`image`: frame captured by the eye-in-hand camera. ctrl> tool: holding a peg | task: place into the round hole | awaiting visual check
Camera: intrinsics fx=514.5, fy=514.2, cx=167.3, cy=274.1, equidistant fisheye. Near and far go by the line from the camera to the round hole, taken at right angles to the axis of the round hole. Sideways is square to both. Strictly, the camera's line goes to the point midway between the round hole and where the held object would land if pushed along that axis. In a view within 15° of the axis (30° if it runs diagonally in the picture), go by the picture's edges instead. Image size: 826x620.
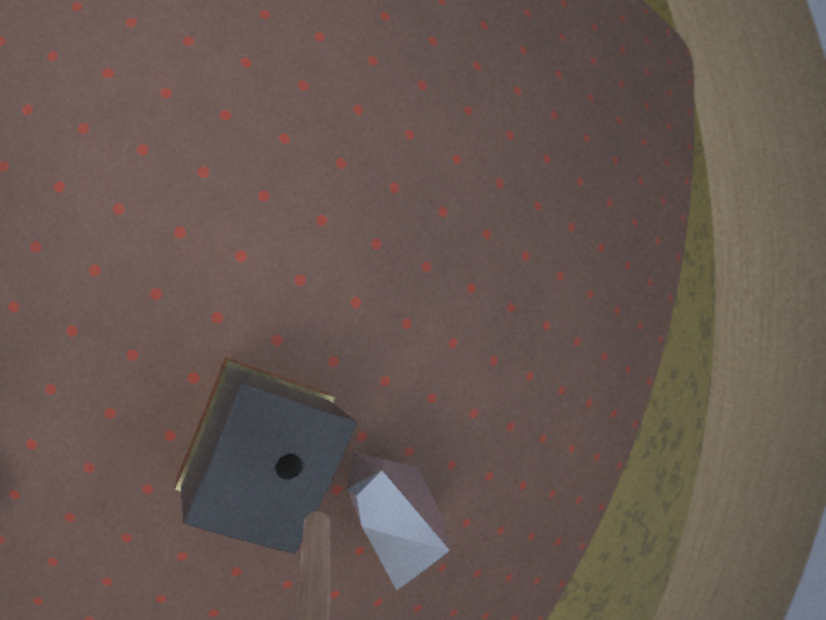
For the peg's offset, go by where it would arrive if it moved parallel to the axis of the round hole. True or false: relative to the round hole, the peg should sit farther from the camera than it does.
False

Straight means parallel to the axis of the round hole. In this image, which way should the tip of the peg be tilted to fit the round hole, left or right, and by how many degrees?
Left, 16 degrees
